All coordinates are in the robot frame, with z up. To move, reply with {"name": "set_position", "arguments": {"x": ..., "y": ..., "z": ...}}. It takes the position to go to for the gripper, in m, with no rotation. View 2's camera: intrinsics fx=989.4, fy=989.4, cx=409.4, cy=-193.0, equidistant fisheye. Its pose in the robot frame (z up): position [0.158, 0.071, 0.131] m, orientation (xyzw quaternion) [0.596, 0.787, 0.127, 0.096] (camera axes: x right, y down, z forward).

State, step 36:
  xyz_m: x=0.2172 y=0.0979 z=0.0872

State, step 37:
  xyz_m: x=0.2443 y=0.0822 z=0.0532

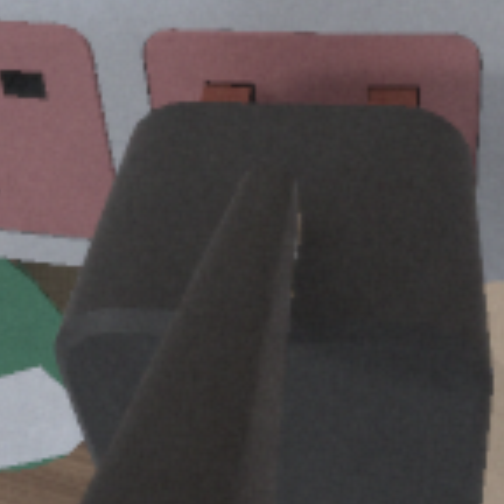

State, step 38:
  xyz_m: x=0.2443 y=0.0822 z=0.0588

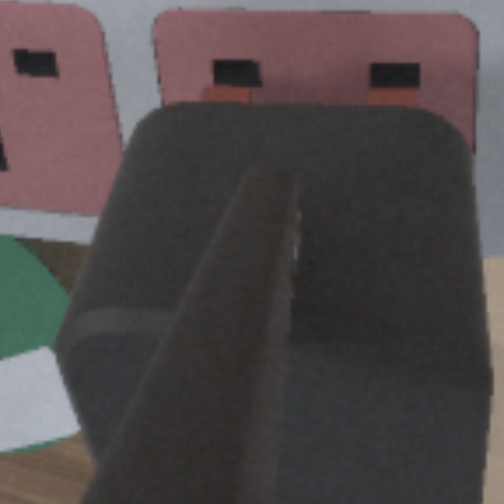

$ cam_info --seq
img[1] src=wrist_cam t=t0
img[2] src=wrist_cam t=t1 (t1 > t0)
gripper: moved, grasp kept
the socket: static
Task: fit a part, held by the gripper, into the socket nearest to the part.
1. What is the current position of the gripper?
x=0.2443 y=0.0822 z=0.0588
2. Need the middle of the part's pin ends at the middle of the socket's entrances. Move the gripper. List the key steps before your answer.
Now at x=0.2443 y=0.0822 z=0.0588
Move by x=0.0001 y=0.0001 z=-0.0058
x: 0.2443 + 0.0001 = 0.2444
y: 0.0822 + 0.0001 = 0.0823
z: 0.0588 - 0.0058 = 0.0530
=> {"name": "set_position", "arguments": {"x": 0.2444, "y": 0.0823, "z": 0.0530}}
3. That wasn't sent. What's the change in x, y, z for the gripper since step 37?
x=0.0000 y=0.0000 z=0.0056
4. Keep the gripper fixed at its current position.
{"name": "set_position", "arguments": {"x": 0.2443, "y": 0.0822, "z": 0.0588}}
